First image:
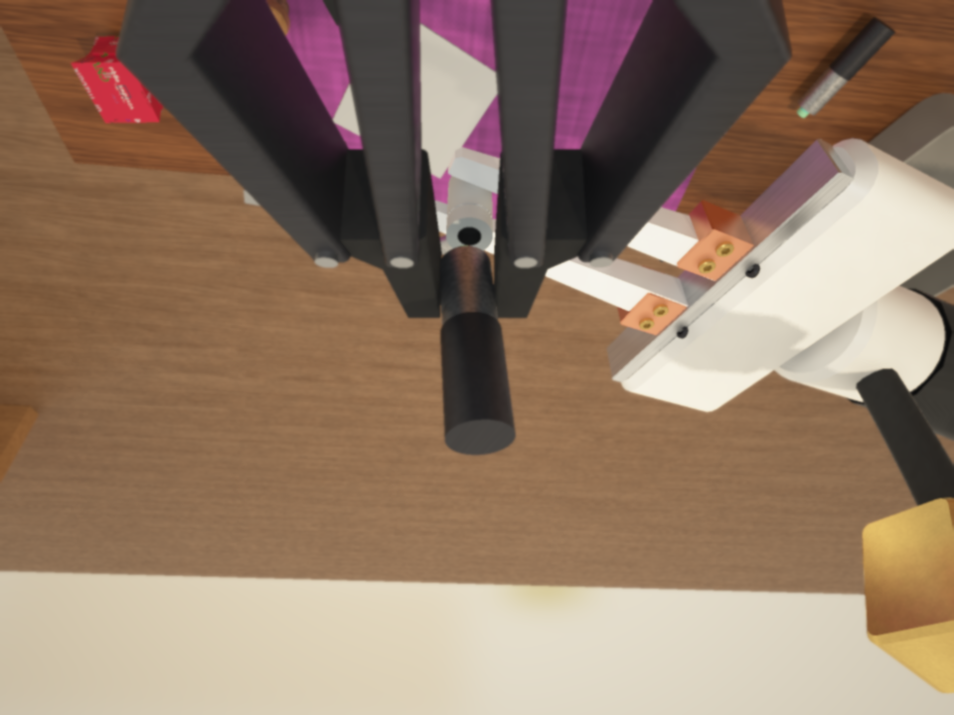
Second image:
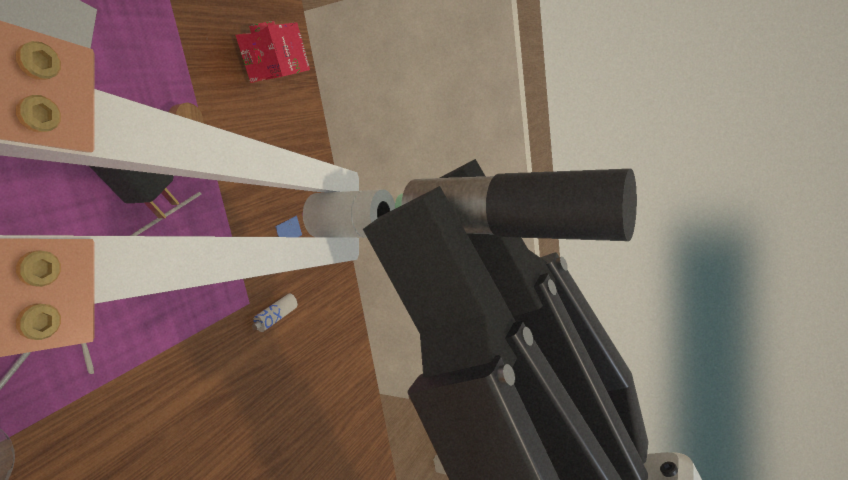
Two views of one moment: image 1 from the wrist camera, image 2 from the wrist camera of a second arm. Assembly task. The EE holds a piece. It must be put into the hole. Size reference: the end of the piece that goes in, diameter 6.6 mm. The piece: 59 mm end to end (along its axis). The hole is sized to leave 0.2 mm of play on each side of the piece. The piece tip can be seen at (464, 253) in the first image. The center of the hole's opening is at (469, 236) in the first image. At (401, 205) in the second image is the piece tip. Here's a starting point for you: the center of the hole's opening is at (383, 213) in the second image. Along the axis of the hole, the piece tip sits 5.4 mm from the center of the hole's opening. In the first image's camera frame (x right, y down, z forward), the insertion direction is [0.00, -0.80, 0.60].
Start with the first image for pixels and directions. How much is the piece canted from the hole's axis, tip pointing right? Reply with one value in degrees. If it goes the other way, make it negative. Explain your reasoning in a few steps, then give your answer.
Tip at (464, 253)
50 mm back along its center line: (477, 403)
If it were straight, that would be at (460, 404)
The difference has a component of 16.3 px right
At about 4.43 px/mm, that's 16.3 / 4.43 = 3.7 mm
Its rear end leans asin(3.7 / 50) = 4° that way, so its tip points left
So: -4

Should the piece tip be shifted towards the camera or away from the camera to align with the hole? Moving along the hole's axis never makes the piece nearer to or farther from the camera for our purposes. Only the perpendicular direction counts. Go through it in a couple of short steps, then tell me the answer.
The first image: tip at (464, 253), hole at (469, 236)
The second image: tip at (401, 205), hole at (383, 213)
Let g be the gap along the axis, d the offset away from the first image's camera, and s the offset to the right in the first image
s ≈ -1.4 mm
In the first image it looks 4.8 mm out along the axis: 0.65 g + 0.76 d + 0.01 s = 4.8
In the second image it looks 5.0 mm out along the axis: 0.84 g - 0.17 d - 0.52 s = 5.0
Solving: g = 5.4 mm, d = 1.7 mm
So: Towards

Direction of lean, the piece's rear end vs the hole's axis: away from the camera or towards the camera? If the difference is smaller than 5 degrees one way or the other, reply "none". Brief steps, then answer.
If it were straight, the piece would be seen about 42° from end-on
It's seen about 42° from end-on
Its rear end leans 42 - 42 = 0°
So: none

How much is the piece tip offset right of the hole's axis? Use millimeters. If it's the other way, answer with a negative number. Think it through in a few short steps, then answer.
Tip at (464, 253), hole at (469, 236)
Gap along the axis ≈ 5.4 mm
Pushed straight in, it lands at (464, 240)
Its miss has a component of 5.0 px left
Scale that way ≈ 3.5 px/mm
Offset = 5.0 / 3.5 = 1.4 mm
So: -1.4

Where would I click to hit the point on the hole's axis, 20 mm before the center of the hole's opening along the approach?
(468, 286)

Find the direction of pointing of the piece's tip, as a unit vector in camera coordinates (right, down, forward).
[-0.07, -0.79, 0.61]

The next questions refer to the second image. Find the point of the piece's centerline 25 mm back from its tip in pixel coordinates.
(484, 205)

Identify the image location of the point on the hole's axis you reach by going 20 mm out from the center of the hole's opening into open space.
(448, 211)

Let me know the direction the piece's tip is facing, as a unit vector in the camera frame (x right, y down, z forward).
[-0.84, -0.03, 0.54]

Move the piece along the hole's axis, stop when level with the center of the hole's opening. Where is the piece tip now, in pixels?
(385, 206)

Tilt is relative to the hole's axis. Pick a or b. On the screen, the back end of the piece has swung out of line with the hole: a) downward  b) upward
a
